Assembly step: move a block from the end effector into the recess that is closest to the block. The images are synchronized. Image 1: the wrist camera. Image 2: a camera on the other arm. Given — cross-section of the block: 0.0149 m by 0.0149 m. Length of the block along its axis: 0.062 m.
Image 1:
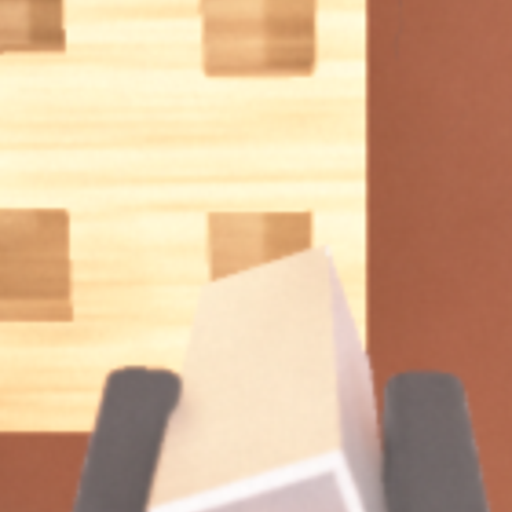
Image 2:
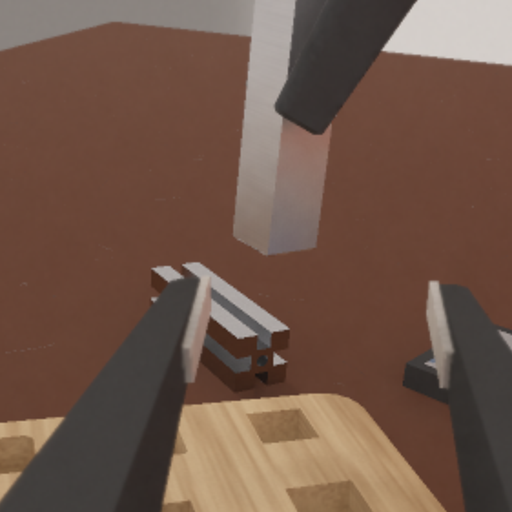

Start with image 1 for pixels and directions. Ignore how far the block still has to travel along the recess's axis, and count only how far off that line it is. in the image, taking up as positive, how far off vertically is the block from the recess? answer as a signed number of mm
+5.5 mm

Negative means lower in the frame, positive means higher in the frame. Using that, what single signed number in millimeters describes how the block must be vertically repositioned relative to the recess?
-5.5 mm

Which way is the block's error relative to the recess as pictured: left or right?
Right

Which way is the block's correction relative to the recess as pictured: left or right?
Left

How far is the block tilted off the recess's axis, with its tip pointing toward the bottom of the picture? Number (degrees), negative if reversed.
-1.4

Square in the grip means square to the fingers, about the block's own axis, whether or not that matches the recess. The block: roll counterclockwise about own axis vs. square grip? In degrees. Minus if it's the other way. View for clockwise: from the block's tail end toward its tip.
19.9

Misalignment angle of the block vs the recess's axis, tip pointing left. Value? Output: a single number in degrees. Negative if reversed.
-0.9

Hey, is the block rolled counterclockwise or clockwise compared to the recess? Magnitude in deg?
18.6° counterclockwise
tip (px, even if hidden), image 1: x=286, y=322
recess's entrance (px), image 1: x=260, y=263
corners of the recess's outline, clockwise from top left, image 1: x=206, y=212, x=314, y=211, x=314, y=315, x=208, y=315
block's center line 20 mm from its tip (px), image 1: x=283, y=382
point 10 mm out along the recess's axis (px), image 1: x=260, y=280
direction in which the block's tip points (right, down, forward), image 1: [0.03, -0.24, 0.97]
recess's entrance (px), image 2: x=282, y=425
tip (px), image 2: x=273, y=244
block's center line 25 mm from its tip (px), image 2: x=284, y=146
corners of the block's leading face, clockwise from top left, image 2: x=236, y=238, x=279, y=232, x=311, y=250, x=267, y=256
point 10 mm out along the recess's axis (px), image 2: x=285, y=392
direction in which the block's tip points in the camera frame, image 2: [-0.13, 0.93, 0.35]
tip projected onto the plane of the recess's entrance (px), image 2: x=259, y=421
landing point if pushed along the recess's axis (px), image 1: x=284, y=227
